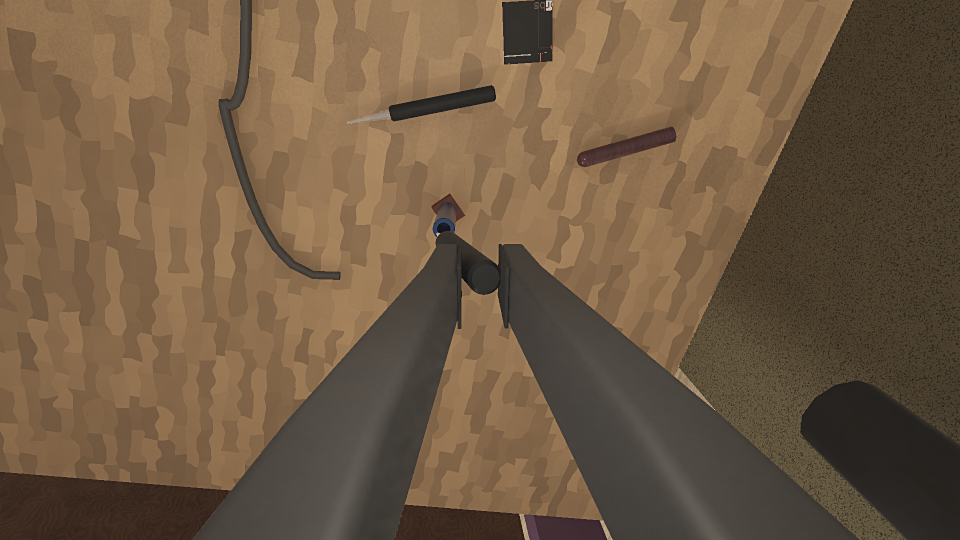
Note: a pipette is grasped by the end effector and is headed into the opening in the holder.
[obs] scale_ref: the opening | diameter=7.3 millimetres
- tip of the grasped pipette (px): (437, 233)
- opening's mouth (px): (443, 229)
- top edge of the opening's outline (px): (443, 222)
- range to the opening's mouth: 25.8 cm
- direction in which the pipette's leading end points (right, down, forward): [-0.21, -0.21, 0.96]
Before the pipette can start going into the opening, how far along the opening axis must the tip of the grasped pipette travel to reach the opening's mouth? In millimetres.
Hard to tell from nearly end-on: probably 27 to 54 mm. A look from the side would help.
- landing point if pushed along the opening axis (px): (441, 217)
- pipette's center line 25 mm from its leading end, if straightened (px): (434, 246)
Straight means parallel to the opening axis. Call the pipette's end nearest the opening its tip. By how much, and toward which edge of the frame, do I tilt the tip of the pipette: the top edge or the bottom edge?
4° toward the top edge
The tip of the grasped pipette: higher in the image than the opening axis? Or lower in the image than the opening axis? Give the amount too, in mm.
6.3 mm higher
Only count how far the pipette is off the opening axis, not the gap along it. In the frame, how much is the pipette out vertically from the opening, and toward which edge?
6.3 mm, toward the top edge
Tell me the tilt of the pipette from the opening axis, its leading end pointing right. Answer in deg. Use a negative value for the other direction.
-11
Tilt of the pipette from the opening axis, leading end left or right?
left
